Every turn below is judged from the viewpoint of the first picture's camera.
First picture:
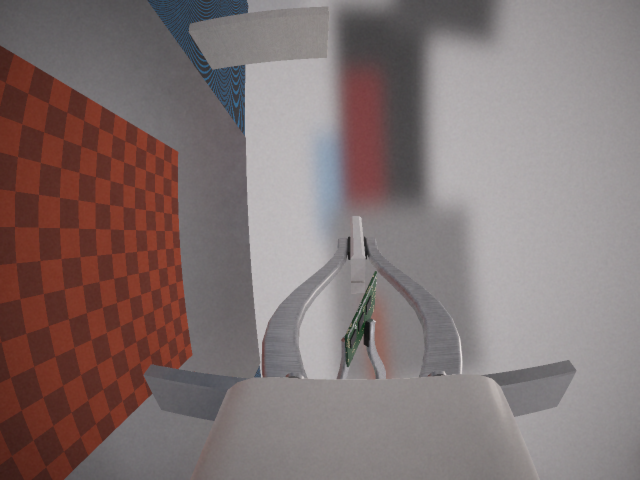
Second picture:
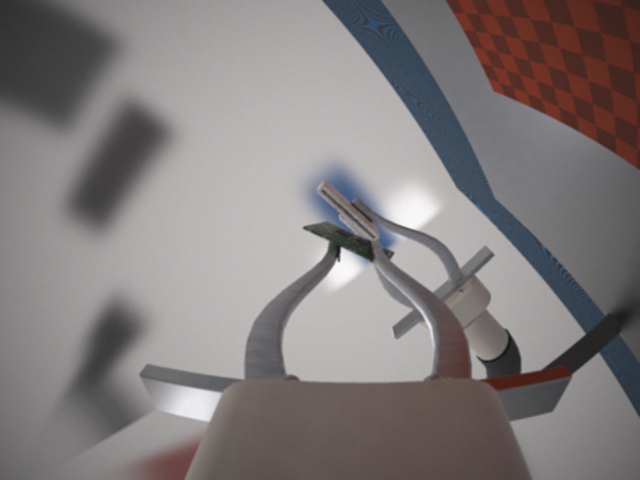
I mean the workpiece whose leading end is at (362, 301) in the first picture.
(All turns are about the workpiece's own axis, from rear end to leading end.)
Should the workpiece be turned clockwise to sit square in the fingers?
yes
